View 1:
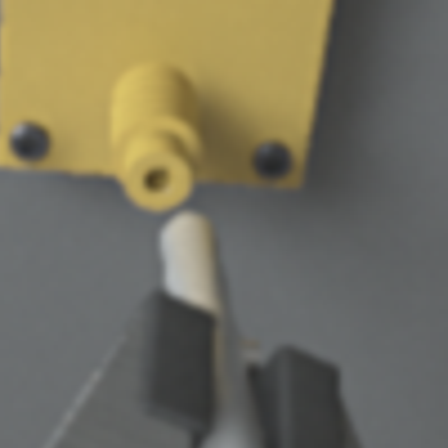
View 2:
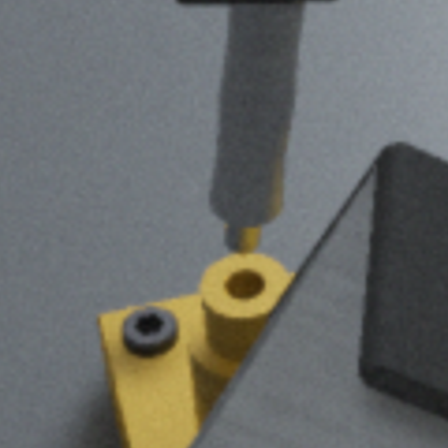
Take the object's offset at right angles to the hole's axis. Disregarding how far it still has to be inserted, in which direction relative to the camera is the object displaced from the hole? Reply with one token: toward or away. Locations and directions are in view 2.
toward
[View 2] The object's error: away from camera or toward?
Toward the camera.
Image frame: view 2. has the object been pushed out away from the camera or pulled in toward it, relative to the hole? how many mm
pulled in toward the camera, 3.7 mm
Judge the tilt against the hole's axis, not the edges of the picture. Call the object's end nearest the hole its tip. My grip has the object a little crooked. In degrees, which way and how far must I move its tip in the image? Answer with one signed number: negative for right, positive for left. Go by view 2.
-8°
